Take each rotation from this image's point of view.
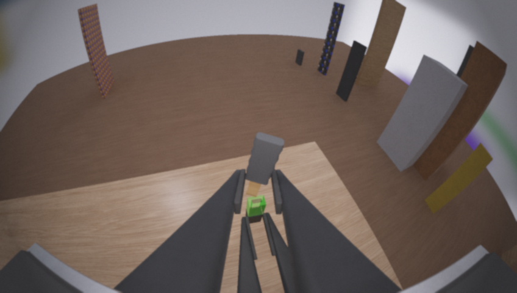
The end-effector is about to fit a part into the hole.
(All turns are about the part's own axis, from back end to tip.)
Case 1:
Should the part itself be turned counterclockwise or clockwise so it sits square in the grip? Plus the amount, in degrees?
11.7° counterclockwise
